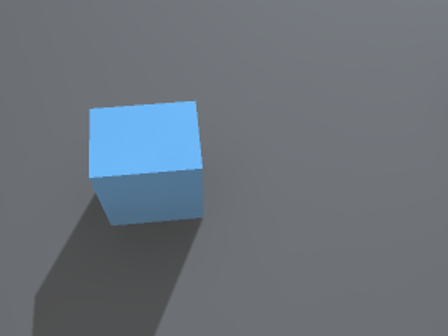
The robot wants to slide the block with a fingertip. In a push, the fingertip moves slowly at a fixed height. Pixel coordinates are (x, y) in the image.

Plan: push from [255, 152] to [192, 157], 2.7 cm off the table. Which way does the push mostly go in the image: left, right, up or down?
left

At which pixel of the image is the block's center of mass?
[150, 167]

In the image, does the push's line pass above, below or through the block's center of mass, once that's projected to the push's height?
Through it

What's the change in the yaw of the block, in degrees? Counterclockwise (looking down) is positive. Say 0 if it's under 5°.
0
